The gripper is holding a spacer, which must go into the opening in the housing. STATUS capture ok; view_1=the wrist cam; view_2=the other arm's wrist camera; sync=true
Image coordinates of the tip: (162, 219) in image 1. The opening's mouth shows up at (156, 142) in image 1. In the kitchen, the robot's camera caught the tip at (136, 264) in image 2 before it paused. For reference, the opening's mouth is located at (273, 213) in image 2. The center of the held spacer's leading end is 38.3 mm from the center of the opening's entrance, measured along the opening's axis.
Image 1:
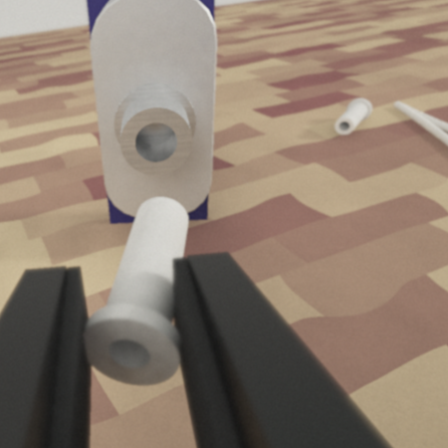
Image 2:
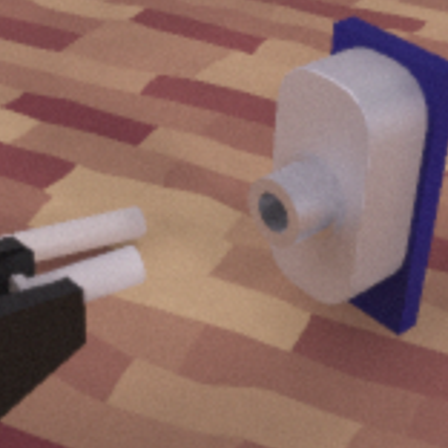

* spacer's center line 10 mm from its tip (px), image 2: (91, 279)
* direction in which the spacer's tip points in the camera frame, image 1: [0.22, -0.55, 0.80]
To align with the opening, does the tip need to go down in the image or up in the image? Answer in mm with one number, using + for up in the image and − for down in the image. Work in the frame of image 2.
-2.4
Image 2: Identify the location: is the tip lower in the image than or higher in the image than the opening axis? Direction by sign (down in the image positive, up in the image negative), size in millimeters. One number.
-2.4
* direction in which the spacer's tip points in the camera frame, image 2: [0.83, -0.27, 0.49]
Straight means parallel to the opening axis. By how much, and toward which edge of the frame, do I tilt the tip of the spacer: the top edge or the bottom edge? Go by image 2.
6° toward the top edge
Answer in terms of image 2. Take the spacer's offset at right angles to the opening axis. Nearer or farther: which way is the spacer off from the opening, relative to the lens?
Nearer
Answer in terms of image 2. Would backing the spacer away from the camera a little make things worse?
No
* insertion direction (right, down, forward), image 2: [0.72, -0.33, 0.61]
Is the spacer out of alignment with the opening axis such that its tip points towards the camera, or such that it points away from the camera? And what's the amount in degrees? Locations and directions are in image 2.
towards, 9°
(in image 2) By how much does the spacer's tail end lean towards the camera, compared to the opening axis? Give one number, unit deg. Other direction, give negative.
-9
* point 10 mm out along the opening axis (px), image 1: (157, 160)
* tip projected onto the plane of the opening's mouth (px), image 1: (155, 130)
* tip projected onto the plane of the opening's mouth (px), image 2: (273, 201)
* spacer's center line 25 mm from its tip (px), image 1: (130, 348)
